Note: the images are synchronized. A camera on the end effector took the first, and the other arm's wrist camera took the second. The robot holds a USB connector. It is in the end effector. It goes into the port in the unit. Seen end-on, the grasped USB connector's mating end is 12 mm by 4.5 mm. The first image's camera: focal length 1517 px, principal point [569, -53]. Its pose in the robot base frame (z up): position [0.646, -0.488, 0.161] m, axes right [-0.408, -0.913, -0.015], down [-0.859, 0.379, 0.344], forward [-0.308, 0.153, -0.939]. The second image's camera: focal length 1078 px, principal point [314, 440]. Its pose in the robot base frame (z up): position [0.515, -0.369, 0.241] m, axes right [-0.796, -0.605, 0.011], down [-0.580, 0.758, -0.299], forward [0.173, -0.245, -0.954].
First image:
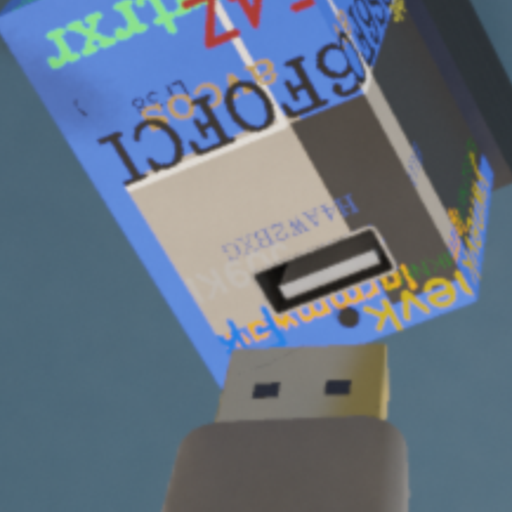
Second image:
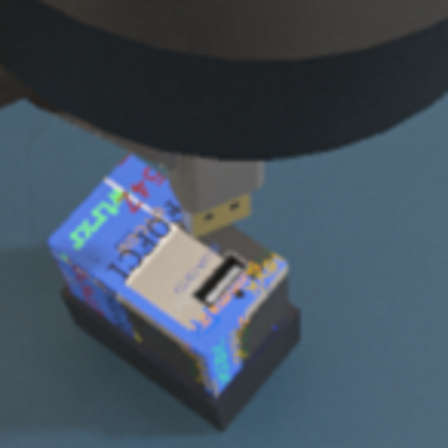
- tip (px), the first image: [310, 368]
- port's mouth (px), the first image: [323, 271]
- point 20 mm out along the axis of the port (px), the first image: [281, 410]
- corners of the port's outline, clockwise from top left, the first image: [252, 274], [372, 227], [395, 269], [276, 315]
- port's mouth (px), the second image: [219, 280]
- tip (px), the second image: [216, 218]
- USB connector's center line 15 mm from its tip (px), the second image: [216, 172]
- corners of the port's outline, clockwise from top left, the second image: [229, 252], [247, 265], [210, 308], [191, 295]
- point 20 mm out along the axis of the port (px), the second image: [212, 232]
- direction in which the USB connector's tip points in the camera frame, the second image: [-0.09, 0.33, 0.94]
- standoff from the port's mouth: 19 mm
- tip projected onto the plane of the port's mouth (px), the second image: [223, 263]
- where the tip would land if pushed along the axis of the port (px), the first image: [347, 242]

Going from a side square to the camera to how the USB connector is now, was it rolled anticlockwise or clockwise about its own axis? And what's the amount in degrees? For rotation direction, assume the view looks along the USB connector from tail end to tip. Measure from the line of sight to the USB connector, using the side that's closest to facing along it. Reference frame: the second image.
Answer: anticlockwise, 27°

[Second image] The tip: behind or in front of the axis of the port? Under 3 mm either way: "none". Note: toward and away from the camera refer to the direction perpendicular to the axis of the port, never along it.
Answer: behind

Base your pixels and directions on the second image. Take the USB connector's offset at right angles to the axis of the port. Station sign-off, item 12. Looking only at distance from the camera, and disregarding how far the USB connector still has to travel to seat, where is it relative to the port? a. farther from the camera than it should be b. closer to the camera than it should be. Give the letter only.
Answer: a

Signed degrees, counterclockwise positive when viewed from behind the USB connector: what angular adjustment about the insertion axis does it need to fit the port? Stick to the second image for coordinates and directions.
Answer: +24

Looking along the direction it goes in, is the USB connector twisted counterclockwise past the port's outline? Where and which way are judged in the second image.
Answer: No.

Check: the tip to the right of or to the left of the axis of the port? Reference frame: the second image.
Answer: right

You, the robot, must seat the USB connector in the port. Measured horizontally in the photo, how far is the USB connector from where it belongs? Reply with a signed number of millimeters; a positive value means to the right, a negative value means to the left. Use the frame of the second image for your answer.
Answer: +1 mm

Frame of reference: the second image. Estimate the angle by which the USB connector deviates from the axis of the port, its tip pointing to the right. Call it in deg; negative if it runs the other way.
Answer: -5

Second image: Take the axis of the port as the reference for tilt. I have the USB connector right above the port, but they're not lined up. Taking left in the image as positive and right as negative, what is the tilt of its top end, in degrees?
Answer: -5°
